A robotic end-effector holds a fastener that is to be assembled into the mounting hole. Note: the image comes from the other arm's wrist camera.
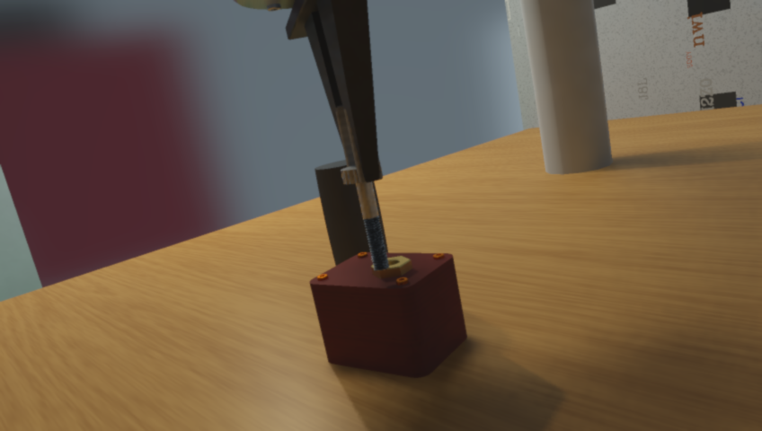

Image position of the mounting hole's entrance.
[390, 262]
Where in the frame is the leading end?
[381, 268]
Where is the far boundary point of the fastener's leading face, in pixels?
[381, 266]
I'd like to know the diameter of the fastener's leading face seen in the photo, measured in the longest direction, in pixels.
16
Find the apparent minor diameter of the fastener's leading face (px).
4
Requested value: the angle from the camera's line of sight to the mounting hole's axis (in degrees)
73
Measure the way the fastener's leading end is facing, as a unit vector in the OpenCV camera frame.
[0.19, 0.96, 0.19]
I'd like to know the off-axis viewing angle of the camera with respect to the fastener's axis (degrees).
74
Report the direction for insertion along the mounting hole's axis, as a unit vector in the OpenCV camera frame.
[0.19, 0.96, 0.21]
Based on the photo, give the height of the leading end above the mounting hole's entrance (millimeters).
1
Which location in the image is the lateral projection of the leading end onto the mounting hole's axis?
[390, 258]
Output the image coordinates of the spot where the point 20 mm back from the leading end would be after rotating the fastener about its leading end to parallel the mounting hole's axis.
[371, 216]
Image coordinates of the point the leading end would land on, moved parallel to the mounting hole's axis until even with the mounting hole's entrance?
[382, 272]
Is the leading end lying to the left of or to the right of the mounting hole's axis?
Left
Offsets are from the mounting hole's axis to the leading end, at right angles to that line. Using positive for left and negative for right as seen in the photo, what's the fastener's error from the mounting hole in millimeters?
+4 mm
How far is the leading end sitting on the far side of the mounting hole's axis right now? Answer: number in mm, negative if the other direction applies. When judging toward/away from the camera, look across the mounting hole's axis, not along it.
-10
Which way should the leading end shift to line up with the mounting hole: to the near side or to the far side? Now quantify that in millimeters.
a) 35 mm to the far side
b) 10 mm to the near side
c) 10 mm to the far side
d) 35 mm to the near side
c
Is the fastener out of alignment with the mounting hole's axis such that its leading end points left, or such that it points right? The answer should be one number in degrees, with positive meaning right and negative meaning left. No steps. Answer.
0
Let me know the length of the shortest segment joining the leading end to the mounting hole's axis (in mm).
11
